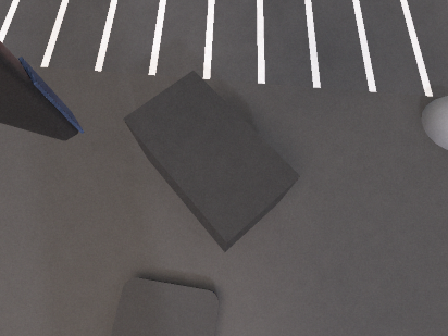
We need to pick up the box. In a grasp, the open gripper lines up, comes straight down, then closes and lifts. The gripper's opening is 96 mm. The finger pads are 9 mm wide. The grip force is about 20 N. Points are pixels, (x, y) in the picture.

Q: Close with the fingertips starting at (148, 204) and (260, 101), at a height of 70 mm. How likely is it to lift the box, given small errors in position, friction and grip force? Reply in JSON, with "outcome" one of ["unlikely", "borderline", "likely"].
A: {"outcome": "borderline"}
